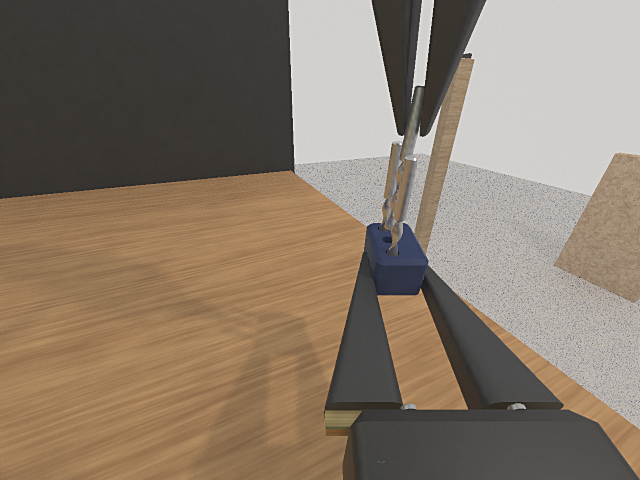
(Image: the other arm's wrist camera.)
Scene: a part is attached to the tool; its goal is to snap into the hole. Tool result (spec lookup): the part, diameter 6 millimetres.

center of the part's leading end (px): (389, 228)
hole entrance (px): (387, 239)
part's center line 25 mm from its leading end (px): (398, 187)
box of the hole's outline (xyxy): [381, 236, 393, 243]
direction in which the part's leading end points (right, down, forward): [-0.05, 0.84, 0.54]

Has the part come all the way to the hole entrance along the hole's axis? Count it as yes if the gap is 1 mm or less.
no
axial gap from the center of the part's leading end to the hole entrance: 8.4 mm
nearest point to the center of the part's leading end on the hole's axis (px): (389, 227)
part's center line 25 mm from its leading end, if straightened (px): (396, 188)
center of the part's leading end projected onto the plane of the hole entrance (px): (387, 240)

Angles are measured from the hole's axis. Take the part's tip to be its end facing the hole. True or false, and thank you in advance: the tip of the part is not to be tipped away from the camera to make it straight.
False

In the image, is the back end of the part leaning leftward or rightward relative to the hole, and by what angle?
Rightward, 2°
